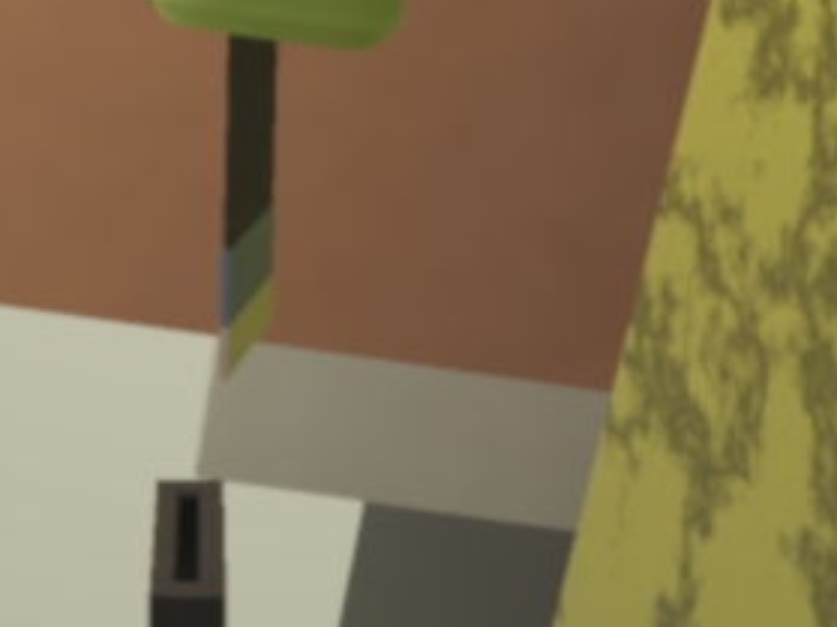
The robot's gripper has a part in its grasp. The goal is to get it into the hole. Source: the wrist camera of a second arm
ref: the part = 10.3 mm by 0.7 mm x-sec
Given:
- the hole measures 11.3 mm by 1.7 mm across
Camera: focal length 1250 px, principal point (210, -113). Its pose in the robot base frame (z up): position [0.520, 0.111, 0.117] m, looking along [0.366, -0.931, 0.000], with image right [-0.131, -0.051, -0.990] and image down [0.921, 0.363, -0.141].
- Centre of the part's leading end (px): (246, 347)
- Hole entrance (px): (189, 533)
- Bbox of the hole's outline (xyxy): [176, 492, 200, 579]
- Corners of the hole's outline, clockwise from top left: (179, 492), (200, 493), (199, 579), (176, 579)
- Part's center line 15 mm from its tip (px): (250, 161)
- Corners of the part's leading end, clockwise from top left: (263, 318), (271, 319), (227, 380), (218, 378)
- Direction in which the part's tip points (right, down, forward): [-0.02, 0.99, 0.13]
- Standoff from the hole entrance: 15.1 mm
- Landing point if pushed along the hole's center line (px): (241, 534)
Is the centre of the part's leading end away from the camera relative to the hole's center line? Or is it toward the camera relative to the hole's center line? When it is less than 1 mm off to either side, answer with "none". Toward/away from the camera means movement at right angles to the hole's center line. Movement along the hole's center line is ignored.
none
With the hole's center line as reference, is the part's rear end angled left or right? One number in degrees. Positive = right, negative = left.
0.0
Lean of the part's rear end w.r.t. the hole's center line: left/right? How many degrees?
0.0 degrees
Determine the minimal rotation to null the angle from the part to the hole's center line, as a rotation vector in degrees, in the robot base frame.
[0, 0, 3]
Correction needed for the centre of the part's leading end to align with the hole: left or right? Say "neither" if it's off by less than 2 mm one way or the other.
Left
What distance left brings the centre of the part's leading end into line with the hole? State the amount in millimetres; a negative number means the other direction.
4.1
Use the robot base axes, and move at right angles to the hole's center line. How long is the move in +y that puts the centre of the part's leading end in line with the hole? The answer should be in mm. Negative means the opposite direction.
0.2
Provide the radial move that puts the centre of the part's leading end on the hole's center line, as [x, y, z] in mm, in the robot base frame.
[0.4, 0.2, 4.1]
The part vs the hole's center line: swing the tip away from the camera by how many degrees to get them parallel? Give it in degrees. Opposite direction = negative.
-2.9
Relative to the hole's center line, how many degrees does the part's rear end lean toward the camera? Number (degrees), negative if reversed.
2.9
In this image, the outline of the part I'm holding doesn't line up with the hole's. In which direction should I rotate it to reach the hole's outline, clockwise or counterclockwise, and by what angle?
Counterclockwise, 21.5°.
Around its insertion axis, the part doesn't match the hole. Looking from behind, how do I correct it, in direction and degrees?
Counter-clockwise by 21.5°
